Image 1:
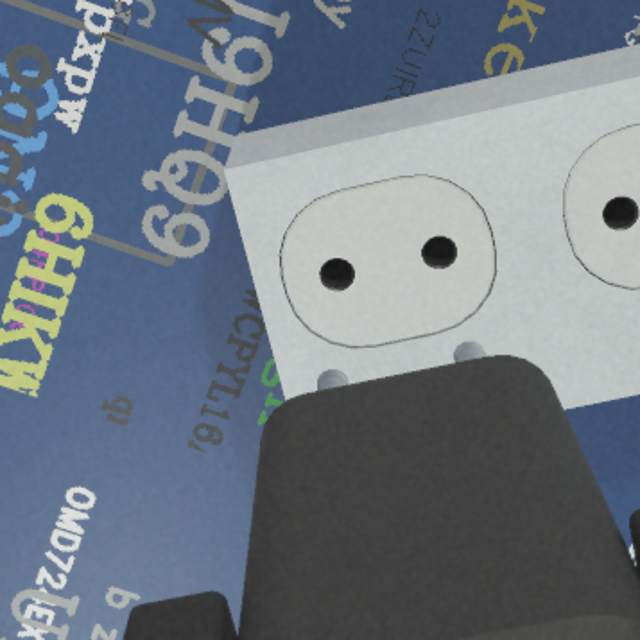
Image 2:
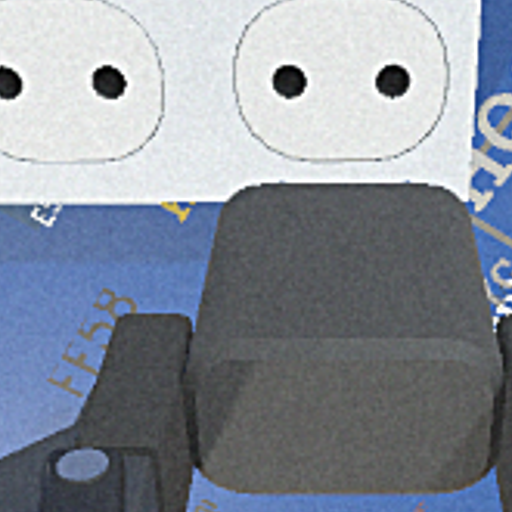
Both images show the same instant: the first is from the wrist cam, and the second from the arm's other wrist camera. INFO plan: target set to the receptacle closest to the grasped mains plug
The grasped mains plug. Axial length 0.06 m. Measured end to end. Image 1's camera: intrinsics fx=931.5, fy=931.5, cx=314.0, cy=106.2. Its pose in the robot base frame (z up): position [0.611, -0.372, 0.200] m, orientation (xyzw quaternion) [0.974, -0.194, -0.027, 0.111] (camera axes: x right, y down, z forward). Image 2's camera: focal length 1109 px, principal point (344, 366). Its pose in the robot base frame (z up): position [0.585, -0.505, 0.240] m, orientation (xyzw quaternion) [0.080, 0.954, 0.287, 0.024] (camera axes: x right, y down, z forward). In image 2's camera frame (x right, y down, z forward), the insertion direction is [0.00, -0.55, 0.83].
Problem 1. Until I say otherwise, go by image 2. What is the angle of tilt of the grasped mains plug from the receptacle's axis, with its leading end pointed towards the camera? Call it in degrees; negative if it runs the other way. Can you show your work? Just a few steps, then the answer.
If it were straight, the grasped mains plug would be seen about 25° from end-on
It's seen about 25° from end-on
Its back end leans 25 - 25 = 0°
=> 0
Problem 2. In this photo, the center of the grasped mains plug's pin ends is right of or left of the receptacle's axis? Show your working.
Leading end at (344, 192), receptacle at (341, 81)
Gap along the axis ≈ 42.3 mm
Pushed straight in, it lands at (344, 95)
Its miss has a component of 3.4 px right
Scale that way ≈ 5.44 px/mm
Offset = 3.4 / 5.44 = 0.6 mm
=> Right
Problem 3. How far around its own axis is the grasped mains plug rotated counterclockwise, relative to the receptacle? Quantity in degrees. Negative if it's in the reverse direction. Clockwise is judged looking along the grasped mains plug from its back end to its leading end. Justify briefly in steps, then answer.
Across its leading end, its midline runs from (268, 192) to (420, 192)
Matched to the receptacle, that would run from (268, 192) to (420, 192)
So it's rolled about 0°
=> 0
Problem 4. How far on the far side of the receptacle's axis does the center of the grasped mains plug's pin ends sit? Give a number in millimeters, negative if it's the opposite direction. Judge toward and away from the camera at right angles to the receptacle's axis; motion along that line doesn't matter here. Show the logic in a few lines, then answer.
Image 2: leading end at (344, 192), receptacle at (341, 81)
Image 1: leading end at (400, 367), receptacle at (388, 263)
Let g be the gap along the axis, d the offset away from image 2's camera, and s the offset to the right in image 2
s ≈ 0.6 mm
In image 2 it looks 16.4 mm out along the axis: 0.33 g + 0.95 d = 16.4
In image 1 it looks 14.1 mm out along the axis: 0.39 g - 0.92 d + 0.04 s = 14.1
Solving: g = 42.2 mm, d = 2.6 mm
=> 2.6
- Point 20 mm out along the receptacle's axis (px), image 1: (396, 312)
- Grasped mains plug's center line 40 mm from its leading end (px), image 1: (434, 578)
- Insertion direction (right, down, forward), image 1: [0.01, -0.23, 0.97]
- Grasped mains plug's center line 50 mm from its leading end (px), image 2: (344, 375)
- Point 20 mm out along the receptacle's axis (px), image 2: (340, 121)
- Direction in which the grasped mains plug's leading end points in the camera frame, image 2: [0.00, -0.55, 0.83]
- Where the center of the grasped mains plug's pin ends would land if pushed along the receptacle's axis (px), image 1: (381, 250)
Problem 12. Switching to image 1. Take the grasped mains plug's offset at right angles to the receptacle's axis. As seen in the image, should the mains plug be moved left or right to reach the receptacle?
Right
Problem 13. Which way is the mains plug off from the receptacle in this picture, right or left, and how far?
Left, 0.8 mm
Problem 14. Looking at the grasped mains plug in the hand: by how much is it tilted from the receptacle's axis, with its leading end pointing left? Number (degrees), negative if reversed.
0
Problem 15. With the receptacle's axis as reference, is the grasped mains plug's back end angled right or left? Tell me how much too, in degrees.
0°
